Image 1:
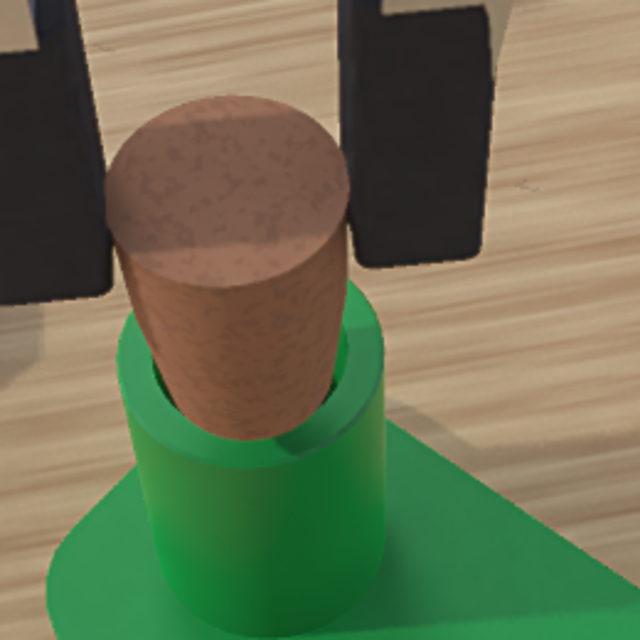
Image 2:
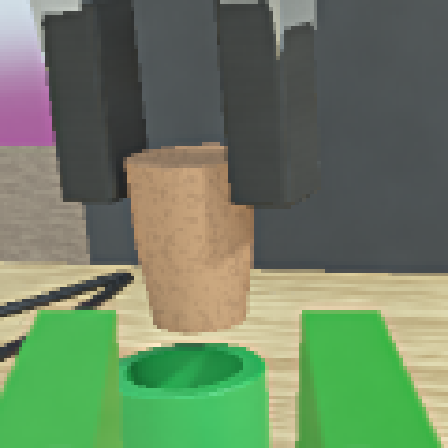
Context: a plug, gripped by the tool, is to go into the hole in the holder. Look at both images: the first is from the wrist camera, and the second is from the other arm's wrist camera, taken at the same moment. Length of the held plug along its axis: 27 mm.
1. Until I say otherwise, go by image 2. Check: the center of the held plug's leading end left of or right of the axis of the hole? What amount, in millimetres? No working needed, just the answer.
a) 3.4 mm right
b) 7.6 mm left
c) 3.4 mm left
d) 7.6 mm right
a
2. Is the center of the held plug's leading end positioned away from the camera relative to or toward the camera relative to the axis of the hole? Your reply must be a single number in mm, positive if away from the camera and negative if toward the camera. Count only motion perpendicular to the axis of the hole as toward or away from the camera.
+5.8
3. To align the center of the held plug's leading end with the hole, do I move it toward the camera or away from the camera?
toward
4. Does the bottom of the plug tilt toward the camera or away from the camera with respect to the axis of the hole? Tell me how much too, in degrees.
0°
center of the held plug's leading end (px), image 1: [250, 369]
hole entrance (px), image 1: [249, 350]
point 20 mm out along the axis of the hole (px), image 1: [235, 226]
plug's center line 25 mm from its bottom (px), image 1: [228, 205]
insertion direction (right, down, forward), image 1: [0.07, 0.60, 0.80]
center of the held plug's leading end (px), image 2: [200, 318]
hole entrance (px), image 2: [184, 368]
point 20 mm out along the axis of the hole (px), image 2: [173, 251]
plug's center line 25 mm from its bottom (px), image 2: [189, 171]
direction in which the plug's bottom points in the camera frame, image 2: [0.07, 0.93, 0.36]
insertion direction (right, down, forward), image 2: [0.08, 0.93, 0.36]
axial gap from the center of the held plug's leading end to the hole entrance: 6.5 mm
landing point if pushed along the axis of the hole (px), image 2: [203, 355]
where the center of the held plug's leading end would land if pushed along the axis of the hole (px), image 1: [254, 406]
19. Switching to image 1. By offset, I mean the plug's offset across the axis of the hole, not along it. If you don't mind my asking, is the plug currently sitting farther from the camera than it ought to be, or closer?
closer
